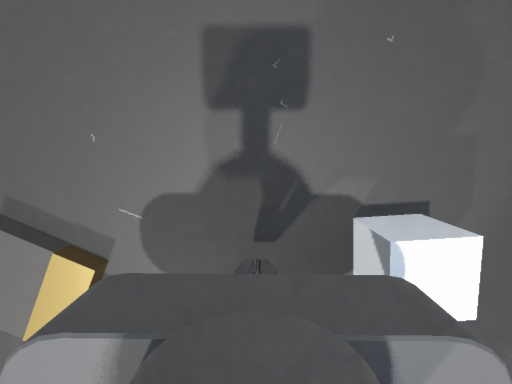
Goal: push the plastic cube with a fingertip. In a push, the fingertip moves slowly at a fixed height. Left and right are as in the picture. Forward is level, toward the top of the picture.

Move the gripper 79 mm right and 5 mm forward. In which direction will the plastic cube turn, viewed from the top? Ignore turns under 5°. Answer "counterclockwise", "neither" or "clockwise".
neither

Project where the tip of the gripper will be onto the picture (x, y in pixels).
(388, 254)

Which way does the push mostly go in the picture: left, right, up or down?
right

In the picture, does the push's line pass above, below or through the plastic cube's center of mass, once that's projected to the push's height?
Through it
